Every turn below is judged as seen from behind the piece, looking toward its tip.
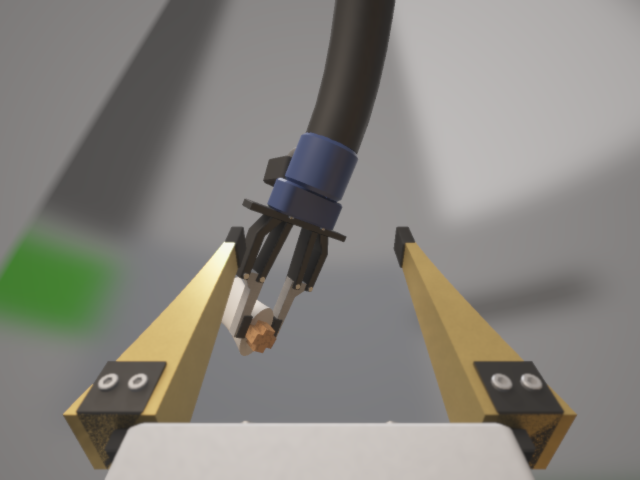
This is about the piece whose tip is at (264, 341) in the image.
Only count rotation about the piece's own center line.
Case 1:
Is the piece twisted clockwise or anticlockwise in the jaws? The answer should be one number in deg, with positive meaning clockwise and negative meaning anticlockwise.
-9
